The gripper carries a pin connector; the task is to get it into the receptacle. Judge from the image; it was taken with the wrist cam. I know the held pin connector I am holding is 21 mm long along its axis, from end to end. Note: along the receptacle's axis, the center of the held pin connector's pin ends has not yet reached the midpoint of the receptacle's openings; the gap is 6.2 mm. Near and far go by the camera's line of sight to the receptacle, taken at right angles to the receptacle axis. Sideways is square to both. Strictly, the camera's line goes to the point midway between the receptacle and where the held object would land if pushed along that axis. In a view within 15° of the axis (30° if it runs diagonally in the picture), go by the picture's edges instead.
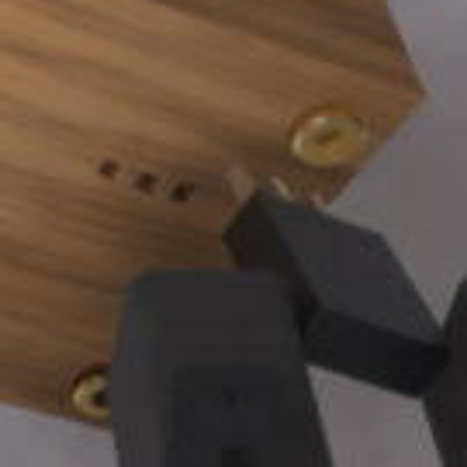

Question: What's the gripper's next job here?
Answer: Tilt the pin connector's rear end 6.7° left and 7.8° farther from the camera, pivoting on its tip. Turn it 2.0° counterclockwise, as seen from its rear end. Shift the pin connector 8.9 mm left and 2.2 mm farther from the camera. Then slide it straight in.
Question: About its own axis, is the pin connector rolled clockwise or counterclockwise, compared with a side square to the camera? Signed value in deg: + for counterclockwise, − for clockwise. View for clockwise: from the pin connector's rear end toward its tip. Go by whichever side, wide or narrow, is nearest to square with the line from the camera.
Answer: 31.9
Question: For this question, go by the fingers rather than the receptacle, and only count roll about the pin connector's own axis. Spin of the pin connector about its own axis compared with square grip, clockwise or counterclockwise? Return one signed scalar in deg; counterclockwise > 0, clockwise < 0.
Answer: -24.9
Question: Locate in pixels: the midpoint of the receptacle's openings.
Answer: (147, 183)
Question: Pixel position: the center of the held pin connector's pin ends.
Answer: (272, 184)
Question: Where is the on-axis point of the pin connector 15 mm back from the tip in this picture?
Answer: (341, 303)
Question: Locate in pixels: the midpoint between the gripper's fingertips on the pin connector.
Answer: (351, 332)
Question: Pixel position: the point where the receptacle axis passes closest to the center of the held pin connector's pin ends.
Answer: (162, 238)
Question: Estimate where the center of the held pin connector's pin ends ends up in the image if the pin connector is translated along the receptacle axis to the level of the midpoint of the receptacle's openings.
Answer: (254, 129)
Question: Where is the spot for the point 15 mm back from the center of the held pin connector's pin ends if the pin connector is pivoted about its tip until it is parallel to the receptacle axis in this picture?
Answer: (321, 331)
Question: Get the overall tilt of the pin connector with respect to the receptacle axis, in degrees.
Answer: 10.3
